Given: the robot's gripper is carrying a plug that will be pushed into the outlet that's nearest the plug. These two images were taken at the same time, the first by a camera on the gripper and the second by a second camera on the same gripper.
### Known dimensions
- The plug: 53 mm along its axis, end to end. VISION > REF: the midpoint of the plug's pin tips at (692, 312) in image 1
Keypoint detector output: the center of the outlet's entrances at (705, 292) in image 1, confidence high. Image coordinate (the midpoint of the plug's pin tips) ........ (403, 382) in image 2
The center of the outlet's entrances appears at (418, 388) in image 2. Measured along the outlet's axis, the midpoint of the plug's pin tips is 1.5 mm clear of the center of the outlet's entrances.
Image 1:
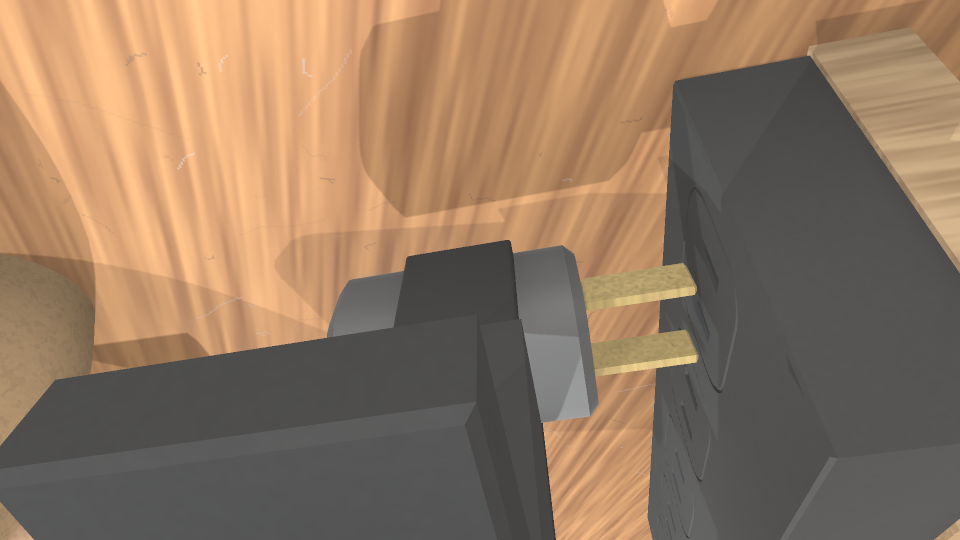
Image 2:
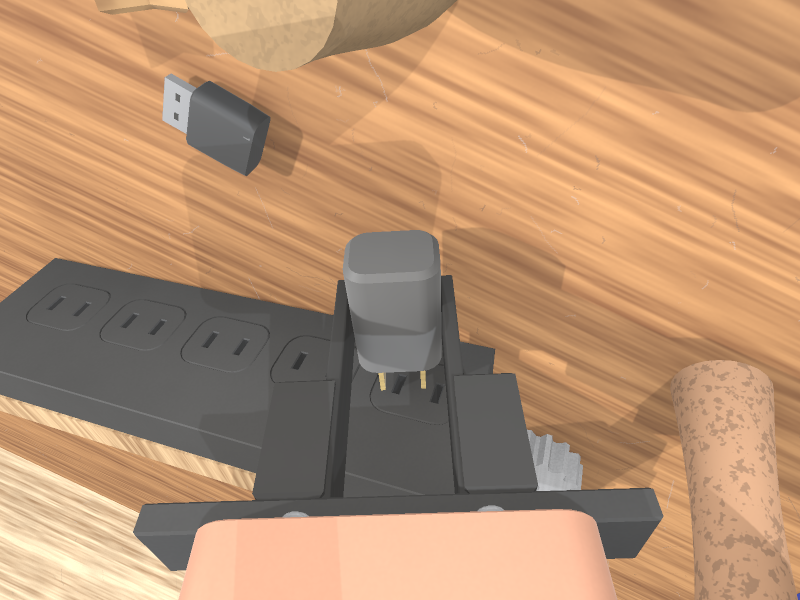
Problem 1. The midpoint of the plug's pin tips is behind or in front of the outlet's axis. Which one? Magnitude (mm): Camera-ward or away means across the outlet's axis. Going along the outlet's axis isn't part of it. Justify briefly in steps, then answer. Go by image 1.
Image 1: leading end at (692, 312), outlet at (705, 292)
Image 2: leading end at (403, 382), outlet at (418, 388)
Let g be the gap along the axis, d the offset away from image 1's camera, and s the offset downward in image 1
s ≈ 2.6 mm
In image 1 it looks 2.3 mm out along the axis: 0.98 g + 0.22 d = 2.3
In image 2 it looks -4.5 mm across the axis (right is positive): -0.59 d - 0.8 s = -4.5
Solving: g = 1.4 mm, d = 4.1 mm
Final answer: 4.1 mm behind
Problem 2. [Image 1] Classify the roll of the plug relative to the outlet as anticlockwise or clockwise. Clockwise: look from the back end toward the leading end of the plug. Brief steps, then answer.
Across its leading end, its midline runs from (691, 273) to (693, 349)
Matched to the outlet, that would run from (695, 284) to (689, 338)
So it's rolled about 19° anticlockwise
Final answer: anticlockwise
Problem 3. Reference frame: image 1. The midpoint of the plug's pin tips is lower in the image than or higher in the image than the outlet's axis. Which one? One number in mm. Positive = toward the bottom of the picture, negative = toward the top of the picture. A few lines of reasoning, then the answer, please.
Leading end at (692, 312), outlet at (705, 292)
Gap along the axis ≈ 1.5 mm
Pushed straight in, it lands at (702, 311)
Its miss has a component of 17.9 px toward the bottom of the picture
Scale that way ≈ 6.81 px/mm
Offset = 17.9 / 6.81 = 2.6 mm
Final answer: 2.6
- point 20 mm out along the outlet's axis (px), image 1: (567, 313)
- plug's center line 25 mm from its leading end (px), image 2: (398, 328)
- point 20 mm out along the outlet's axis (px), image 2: (415, 347)
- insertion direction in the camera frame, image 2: [0.06, 0.72, 0.69]
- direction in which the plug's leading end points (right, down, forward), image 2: [0.06, 0.73, 0.69]
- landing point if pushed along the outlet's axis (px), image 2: (403, 384)
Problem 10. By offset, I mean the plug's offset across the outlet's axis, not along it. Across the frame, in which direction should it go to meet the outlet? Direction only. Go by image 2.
right
